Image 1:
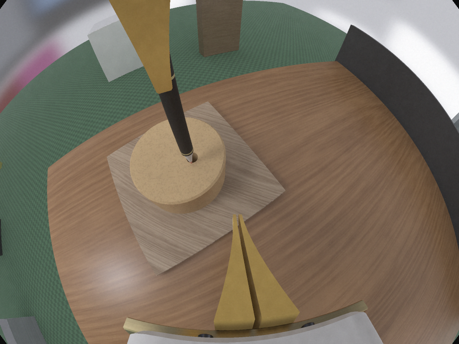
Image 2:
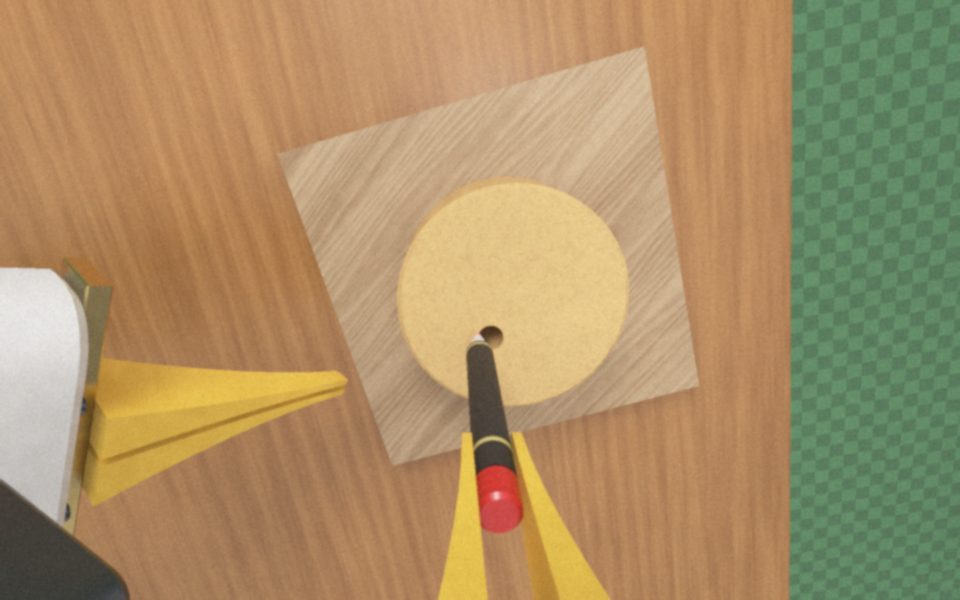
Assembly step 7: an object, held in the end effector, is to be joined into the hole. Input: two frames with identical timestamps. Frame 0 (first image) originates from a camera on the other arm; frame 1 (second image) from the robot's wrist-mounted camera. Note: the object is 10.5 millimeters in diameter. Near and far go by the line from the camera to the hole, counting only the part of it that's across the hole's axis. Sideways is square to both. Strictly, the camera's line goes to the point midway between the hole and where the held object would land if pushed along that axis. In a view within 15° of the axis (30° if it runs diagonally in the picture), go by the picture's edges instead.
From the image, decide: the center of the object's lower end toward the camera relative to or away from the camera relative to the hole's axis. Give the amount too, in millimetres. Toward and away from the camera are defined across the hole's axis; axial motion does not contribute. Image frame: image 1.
Toward, 5.8 mm
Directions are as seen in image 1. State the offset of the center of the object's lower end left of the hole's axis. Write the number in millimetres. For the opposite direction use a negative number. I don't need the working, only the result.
2.1
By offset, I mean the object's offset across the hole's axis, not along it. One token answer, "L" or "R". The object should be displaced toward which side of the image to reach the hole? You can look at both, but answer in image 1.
R
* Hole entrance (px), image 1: (192, 157)
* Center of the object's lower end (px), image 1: (191, 163)
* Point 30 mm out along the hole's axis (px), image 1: (186, 138)
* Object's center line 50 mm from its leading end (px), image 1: (179, 129)
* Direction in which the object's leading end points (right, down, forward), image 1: [-0.03, 0.42, 0.91]
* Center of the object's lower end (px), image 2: (477, 333)
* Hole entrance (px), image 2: (490, 337)
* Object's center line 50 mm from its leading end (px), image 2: (483, 384)
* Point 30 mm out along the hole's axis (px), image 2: (496, 366)
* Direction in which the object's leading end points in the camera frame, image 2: [-0.02, -0.28, 0.96]
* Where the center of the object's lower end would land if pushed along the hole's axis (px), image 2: (477, 333)
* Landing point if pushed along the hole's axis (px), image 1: (191, 163)
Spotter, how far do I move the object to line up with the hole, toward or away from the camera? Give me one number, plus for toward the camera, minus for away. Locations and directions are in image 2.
-2.9 mm
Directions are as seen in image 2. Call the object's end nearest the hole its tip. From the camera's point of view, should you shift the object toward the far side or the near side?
The far side
